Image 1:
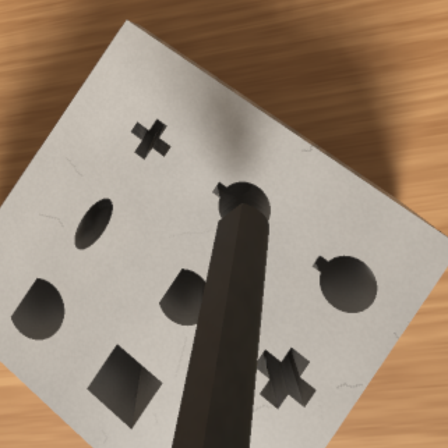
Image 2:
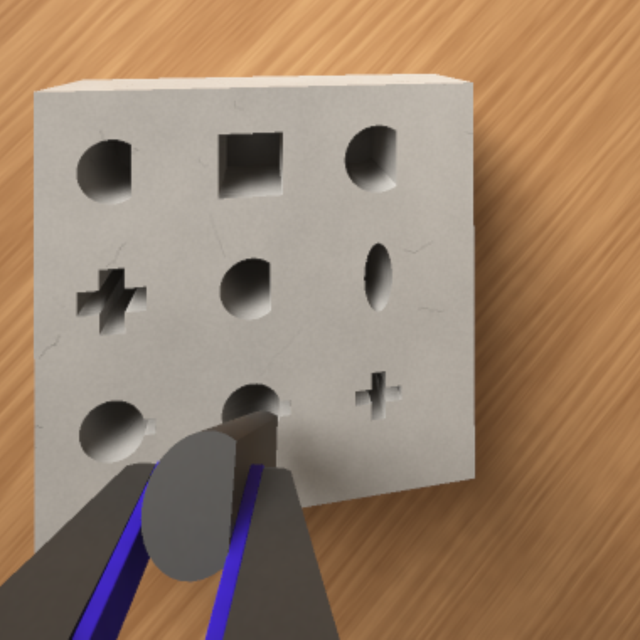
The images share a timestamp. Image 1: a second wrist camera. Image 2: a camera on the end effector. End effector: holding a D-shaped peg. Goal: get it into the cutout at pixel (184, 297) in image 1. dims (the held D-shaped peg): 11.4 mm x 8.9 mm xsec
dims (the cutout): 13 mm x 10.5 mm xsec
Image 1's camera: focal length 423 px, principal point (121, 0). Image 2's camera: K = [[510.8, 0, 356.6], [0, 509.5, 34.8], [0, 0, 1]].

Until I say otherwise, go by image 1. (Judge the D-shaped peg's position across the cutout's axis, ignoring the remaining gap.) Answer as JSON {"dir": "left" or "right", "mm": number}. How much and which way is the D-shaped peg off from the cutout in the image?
{"dir": "right", "mm": 14.9}
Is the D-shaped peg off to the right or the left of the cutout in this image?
The right
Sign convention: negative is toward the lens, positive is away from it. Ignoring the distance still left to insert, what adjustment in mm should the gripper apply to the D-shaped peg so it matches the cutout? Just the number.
21.2
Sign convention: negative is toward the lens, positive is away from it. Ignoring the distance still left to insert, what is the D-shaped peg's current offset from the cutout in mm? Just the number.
-21.2
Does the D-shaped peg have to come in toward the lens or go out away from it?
out
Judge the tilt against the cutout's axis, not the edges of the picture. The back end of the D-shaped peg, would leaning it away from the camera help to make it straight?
No
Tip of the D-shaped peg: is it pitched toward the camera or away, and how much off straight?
Toward, 31.6°
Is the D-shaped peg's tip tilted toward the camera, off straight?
Yes.
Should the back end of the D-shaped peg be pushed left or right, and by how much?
Right, 16.2°
